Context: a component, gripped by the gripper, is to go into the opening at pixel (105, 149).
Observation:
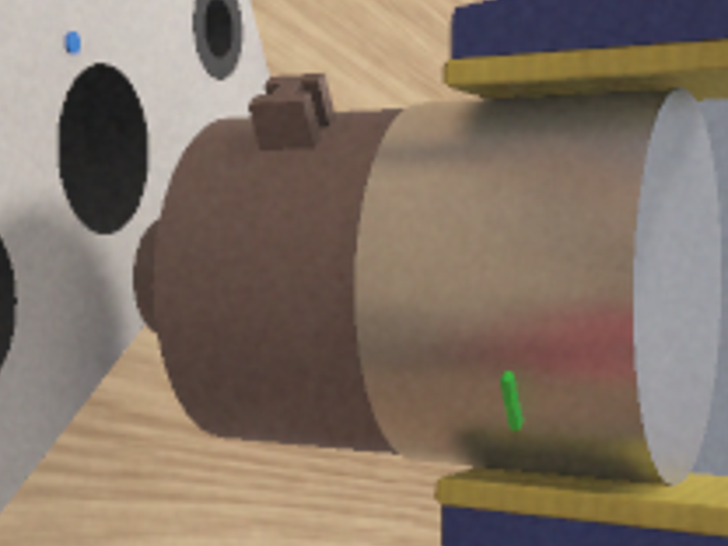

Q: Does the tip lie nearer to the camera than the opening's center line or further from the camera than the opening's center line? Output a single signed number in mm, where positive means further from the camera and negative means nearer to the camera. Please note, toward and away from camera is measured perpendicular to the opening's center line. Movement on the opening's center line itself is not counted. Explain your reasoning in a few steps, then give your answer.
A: Tip at [162, 276], opening at [105, 149]
Gap along the axis ≈ 5.7 mm
Pushed straight in, it lands at [108, 275]
Its miss has a component of 1.7 px further from the camera
Scale that way ≈ 5.96 px/mm
Offset = 1.7 / 5.96 = 0.3 mm
=> 0.3
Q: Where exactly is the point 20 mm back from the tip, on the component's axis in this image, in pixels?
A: [381, 280]
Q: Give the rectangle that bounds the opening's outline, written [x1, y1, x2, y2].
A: [57, 63, 149, 234]
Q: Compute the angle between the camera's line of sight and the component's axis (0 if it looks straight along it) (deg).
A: 60
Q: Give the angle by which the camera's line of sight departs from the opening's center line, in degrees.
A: 58
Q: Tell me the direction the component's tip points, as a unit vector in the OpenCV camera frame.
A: [-0.80, -0.01, 0.60]
